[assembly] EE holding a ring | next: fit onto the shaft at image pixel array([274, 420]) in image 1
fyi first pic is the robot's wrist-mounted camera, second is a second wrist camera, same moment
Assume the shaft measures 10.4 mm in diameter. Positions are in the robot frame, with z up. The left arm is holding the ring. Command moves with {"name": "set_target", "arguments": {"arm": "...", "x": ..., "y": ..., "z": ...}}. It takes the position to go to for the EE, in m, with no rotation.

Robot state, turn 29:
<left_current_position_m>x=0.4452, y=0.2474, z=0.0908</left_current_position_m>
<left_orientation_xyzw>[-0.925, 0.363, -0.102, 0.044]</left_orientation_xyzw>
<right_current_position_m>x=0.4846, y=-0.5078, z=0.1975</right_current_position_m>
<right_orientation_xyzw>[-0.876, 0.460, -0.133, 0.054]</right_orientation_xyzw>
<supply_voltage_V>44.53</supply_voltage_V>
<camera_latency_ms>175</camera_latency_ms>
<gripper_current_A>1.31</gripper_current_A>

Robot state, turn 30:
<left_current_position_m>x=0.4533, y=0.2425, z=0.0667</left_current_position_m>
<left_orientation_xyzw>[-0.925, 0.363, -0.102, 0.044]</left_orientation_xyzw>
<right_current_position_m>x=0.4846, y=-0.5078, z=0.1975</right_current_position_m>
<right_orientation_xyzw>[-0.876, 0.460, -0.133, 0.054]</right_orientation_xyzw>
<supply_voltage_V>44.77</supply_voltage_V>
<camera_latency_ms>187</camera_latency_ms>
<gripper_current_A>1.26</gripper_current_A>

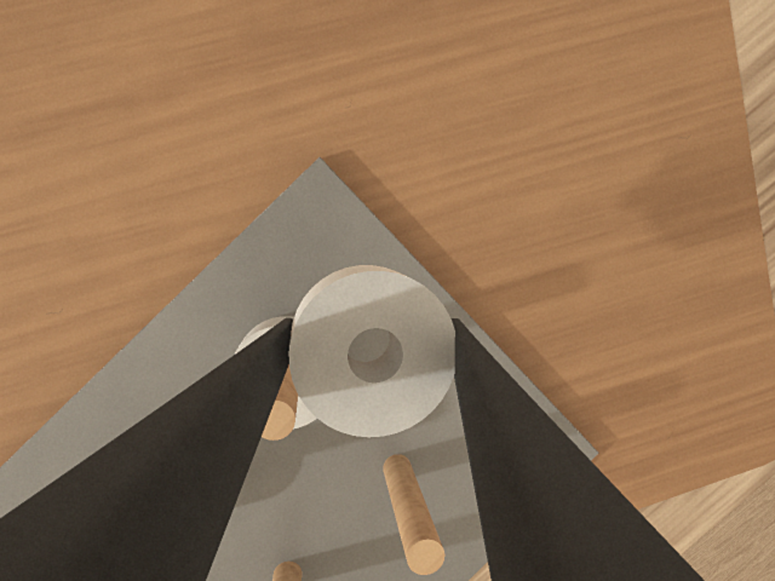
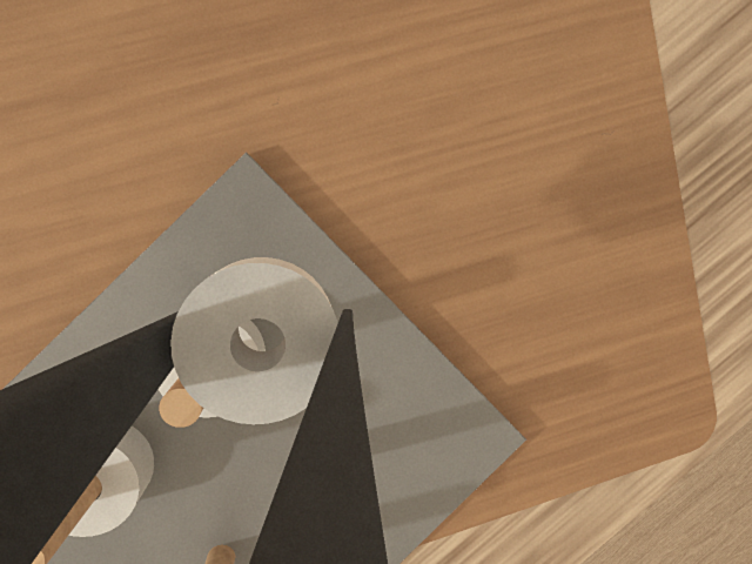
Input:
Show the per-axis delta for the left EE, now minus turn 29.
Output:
x=0.0081, y=-0.0049, z=-0.0241
